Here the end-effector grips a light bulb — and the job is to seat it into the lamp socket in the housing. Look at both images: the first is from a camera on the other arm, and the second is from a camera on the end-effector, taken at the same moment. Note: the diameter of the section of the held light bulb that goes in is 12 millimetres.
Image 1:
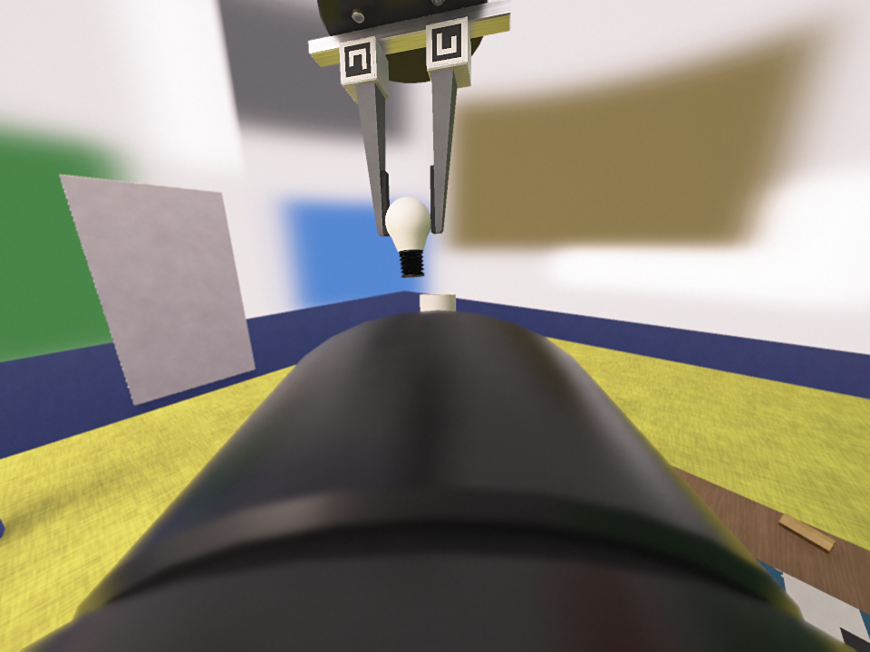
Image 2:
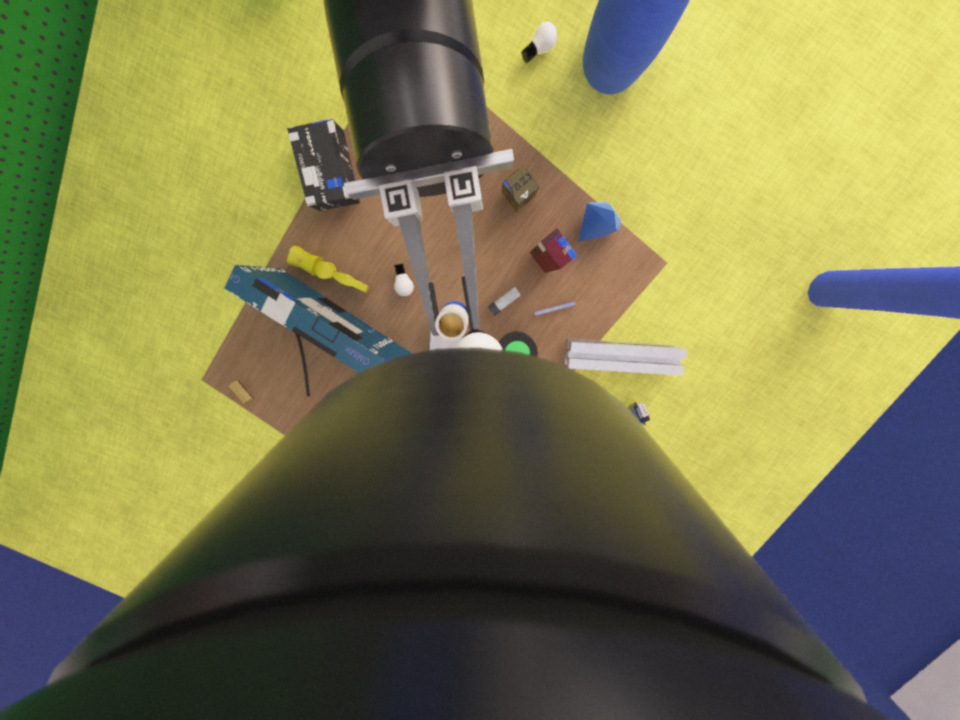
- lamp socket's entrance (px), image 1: (437, 294)
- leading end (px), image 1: (412, 276)
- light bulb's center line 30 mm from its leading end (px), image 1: (407, 212)
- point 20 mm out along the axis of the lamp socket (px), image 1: (437, 249)
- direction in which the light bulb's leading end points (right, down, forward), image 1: [0.07, 0.99, 0.12]
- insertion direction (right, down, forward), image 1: [0.01, 0.99, 0.13]
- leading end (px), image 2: (476, 340)
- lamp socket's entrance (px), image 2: (451, 325)
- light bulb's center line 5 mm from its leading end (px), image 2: (476, 343)
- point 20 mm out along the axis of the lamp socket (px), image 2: (447, 336)
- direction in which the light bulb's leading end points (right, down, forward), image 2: [-0.06, -0.37, 0.93]
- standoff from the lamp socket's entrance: 8 mm
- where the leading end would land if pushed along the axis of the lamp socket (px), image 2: (476, 335)
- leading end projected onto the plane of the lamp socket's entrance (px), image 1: (413, 294)

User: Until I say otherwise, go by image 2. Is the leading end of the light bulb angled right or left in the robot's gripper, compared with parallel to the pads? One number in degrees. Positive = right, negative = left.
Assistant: -3

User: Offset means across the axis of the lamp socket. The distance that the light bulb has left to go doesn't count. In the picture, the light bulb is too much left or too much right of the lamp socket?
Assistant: Too much right

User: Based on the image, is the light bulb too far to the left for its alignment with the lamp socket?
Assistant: No

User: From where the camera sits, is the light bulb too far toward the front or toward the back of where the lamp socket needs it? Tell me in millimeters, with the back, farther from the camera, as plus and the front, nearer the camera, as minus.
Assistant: +2 mm

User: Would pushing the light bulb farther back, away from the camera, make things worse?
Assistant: Yes

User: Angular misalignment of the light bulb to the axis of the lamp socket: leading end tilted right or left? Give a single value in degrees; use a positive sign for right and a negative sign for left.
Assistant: -3

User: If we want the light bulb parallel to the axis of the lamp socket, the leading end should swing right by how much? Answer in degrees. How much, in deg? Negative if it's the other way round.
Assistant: 3
